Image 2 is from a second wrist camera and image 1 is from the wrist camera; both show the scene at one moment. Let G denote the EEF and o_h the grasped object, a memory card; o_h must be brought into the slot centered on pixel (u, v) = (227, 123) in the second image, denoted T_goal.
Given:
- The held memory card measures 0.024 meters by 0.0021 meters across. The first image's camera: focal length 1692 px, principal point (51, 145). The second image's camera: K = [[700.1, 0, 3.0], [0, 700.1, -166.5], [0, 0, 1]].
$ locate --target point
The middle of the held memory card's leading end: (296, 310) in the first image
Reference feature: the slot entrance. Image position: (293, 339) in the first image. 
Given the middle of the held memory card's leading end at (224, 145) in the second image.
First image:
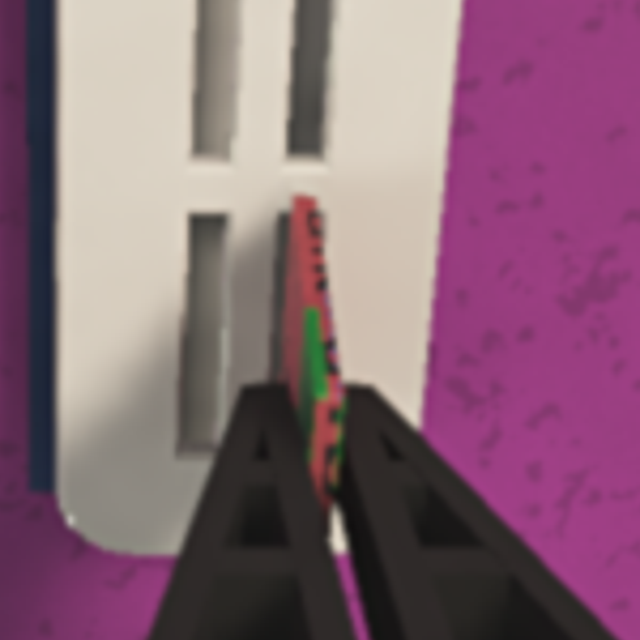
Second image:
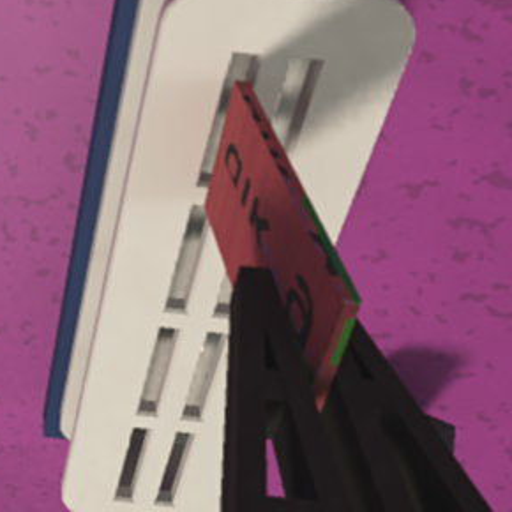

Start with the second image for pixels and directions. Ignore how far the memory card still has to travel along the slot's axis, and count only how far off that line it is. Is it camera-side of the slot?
No.
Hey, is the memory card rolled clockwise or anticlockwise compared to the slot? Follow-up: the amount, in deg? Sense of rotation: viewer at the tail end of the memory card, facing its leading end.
0°
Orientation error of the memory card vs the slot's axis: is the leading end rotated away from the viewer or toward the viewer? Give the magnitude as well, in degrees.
0°
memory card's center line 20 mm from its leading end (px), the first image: (308, 437)
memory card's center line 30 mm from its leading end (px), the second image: (315, 361)
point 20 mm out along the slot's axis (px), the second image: (268, 252)
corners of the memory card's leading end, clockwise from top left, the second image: (233, 79), (248, 80), (216, 205), (203, 205)
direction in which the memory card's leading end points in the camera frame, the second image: [-0.03, -0.36, 0.93]
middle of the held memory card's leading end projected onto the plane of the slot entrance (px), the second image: (223, 141)
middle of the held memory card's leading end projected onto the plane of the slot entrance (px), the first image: (295, 306)
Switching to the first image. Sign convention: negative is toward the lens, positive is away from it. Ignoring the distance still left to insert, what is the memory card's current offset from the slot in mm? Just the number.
-3.3
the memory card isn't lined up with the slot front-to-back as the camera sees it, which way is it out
forward, toward the camera
